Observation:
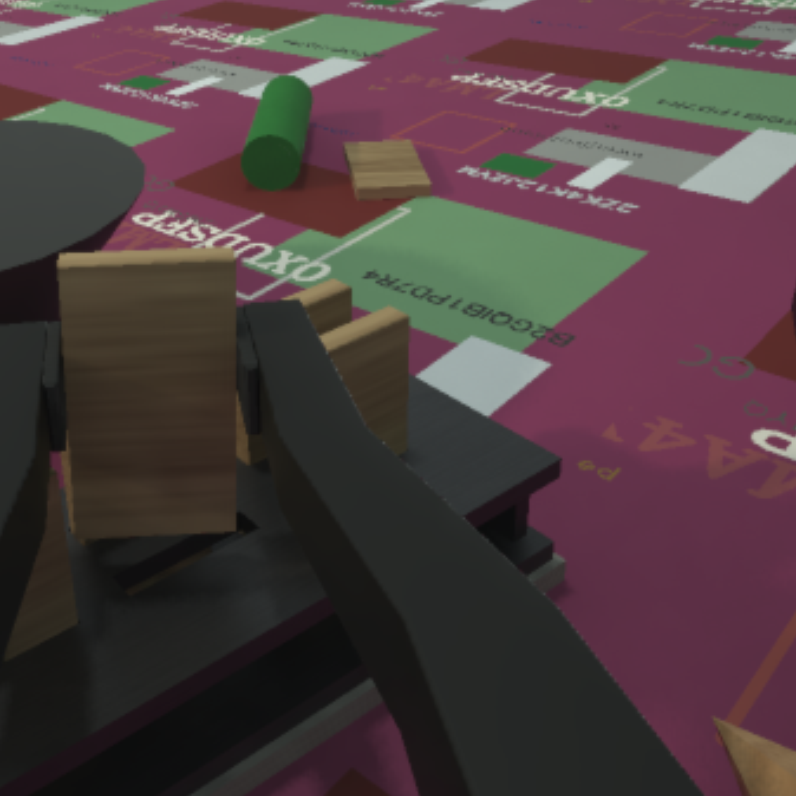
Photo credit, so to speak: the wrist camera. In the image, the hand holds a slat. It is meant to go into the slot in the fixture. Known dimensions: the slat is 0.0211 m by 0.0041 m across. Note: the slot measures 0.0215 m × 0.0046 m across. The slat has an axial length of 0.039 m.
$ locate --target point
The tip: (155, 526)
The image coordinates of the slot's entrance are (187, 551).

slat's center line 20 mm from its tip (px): (150, 393)
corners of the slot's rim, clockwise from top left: (111, 576), (239, 510), (259, 527), (129, 596)
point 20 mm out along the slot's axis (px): (177, 429)
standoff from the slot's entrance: 7 mm
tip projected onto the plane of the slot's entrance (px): (159, 567)
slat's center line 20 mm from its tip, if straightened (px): (143, 398)

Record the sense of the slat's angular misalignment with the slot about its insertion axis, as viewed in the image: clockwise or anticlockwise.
clockwise

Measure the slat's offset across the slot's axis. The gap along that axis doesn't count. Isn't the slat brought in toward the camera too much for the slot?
Yes

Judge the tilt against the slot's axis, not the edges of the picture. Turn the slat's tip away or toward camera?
away

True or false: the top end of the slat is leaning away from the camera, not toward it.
True

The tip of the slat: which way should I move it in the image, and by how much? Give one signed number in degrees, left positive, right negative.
-3°

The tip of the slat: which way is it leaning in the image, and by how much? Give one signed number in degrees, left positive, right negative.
3°
